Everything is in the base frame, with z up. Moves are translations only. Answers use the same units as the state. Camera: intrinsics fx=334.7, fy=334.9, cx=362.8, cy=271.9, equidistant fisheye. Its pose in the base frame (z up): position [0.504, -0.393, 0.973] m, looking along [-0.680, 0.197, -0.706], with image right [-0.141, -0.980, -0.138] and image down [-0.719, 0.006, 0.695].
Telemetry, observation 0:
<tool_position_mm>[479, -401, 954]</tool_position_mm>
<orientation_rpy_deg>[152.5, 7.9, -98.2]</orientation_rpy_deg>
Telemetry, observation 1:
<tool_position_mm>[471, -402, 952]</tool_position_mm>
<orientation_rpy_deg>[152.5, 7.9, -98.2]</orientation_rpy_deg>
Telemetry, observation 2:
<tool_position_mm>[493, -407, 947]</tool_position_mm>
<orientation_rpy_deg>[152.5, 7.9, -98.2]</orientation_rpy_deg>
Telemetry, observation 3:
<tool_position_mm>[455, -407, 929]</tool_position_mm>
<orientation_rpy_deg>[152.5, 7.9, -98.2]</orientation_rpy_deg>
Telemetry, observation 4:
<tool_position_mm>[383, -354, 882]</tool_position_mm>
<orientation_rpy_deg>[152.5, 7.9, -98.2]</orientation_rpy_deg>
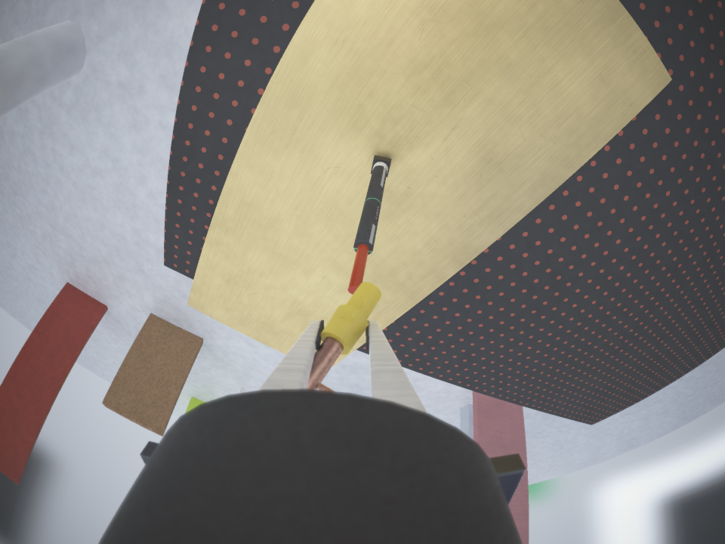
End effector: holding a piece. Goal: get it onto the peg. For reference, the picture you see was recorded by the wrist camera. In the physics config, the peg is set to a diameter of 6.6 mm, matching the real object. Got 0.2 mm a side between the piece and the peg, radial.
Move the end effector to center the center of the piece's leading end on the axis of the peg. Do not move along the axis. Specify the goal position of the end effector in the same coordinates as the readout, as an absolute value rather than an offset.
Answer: [381, -345, 882]

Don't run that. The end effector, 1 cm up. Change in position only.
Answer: [0, 0, 10]
